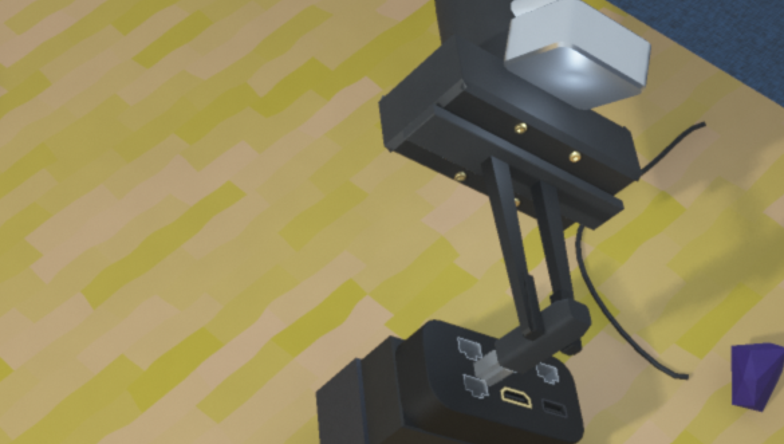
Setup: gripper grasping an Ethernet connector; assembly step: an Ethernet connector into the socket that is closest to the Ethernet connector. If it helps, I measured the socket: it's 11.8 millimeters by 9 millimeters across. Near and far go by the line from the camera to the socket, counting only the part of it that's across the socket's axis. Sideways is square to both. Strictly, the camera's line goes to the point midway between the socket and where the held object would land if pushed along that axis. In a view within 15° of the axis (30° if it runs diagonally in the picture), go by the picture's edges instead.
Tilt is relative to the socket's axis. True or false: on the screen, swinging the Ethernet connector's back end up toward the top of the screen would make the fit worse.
False
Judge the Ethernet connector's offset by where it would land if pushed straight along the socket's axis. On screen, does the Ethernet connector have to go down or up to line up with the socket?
Down
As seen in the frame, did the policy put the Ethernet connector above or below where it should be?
Above
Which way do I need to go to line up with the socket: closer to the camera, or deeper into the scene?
Closer to the camera.
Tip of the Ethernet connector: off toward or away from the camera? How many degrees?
Toward, 4°
